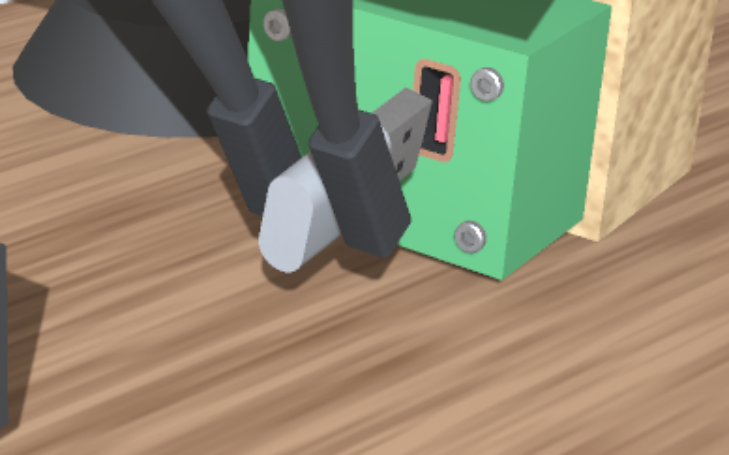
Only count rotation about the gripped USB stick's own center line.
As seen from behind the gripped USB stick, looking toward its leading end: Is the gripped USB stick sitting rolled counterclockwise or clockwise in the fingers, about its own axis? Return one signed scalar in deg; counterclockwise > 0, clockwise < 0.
-11
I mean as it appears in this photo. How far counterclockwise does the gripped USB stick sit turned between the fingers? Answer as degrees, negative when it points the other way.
-11
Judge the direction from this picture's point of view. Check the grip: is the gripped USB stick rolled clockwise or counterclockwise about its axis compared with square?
clockwise
